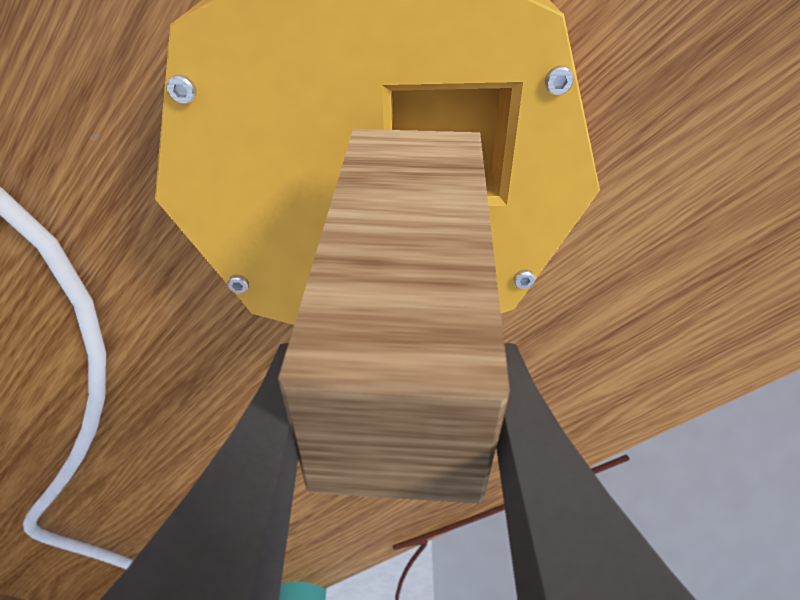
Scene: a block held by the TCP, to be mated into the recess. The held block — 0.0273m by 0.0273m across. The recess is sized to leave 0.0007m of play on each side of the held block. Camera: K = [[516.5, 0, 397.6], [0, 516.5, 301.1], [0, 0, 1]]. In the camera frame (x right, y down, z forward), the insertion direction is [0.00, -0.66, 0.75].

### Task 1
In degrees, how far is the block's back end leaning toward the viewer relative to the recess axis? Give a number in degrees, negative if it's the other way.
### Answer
-1
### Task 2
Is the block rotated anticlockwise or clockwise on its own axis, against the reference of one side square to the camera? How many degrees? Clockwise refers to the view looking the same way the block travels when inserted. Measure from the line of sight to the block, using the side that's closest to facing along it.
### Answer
3° anticlockwise
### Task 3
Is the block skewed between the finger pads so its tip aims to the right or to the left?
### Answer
Right
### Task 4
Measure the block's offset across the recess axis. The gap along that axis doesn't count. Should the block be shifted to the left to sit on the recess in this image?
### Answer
No
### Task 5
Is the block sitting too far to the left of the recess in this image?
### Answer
Yes
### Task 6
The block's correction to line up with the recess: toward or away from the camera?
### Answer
Toward
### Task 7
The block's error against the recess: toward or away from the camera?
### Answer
Away
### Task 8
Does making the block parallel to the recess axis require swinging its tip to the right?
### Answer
No
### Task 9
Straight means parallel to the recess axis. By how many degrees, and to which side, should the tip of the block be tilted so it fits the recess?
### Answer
4° to the left
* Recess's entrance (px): [449, 150]
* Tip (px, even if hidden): [415, 185]
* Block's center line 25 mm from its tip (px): [409, 249]
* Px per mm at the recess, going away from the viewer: 3.7
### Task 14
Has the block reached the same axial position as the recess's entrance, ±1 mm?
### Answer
No
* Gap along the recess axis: 14.4 mm
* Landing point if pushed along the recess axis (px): [413, 157]
